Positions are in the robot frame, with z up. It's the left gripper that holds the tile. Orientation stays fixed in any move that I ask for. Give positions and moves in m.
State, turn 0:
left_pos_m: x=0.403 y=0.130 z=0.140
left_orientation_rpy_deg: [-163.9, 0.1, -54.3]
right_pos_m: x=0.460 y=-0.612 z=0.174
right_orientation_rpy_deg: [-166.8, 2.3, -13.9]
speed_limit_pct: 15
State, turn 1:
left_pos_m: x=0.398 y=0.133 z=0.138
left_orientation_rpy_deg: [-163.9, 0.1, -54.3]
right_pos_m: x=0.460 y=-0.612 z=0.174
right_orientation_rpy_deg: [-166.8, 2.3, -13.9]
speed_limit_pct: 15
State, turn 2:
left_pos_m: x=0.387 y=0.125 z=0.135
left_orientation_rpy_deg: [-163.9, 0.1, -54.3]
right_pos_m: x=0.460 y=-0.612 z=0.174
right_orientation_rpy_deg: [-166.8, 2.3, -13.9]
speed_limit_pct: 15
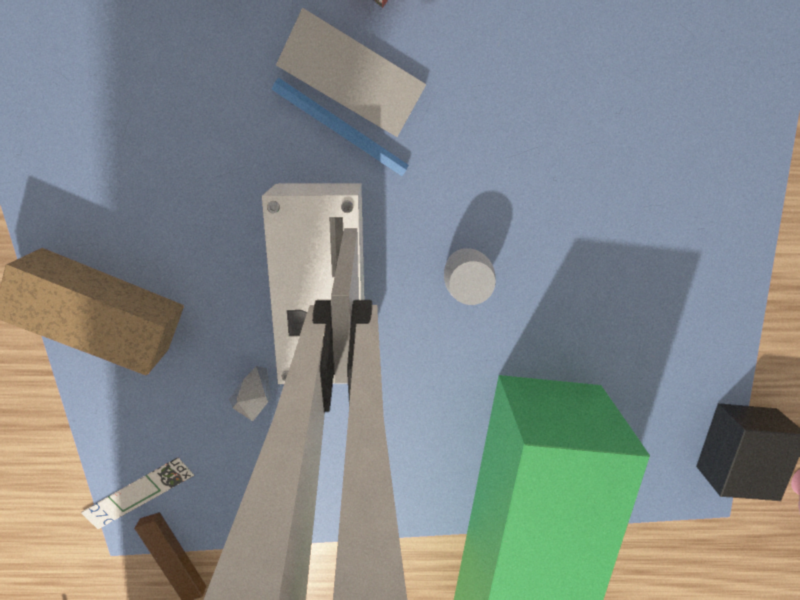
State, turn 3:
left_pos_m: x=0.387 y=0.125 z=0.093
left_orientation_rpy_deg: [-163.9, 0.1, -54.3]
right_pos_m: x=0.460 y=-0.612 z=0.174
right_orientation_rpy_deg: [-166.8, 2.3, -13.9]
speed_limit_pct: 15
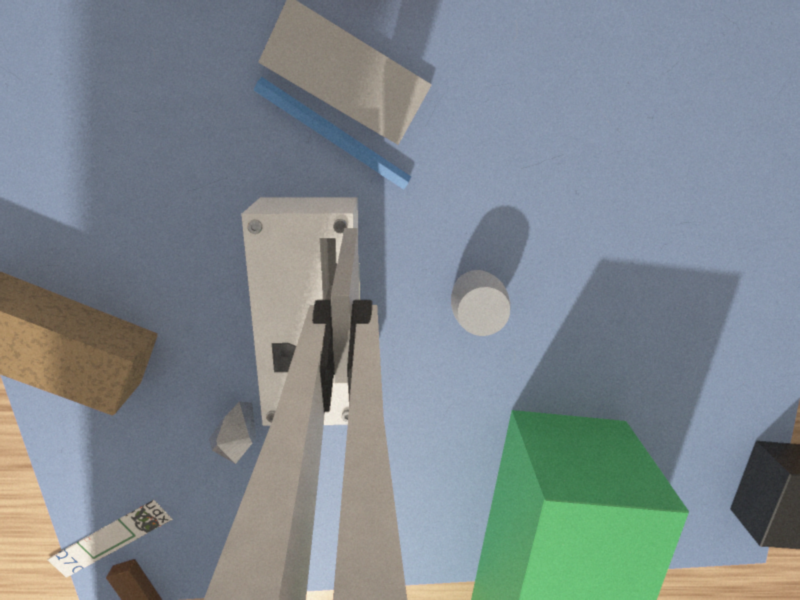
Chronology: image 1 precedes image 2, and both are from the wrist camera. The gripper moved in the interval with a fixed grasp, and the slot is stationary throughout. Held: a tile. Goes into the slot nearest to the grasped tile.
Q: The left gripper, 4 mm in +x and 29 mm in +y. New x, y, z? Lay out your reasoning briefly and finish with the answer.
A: Now at x=0.387 y=0.125 z=0.093
Move by x=0.004 y=0.029 z=0.000
x: 0.387 + 0.004 = 0.391
y: 0.125 + 0.029 = 0.154
z: 0.093 + 0.000 = 0.093
So: x=0.391 y=0.154 z=0.093
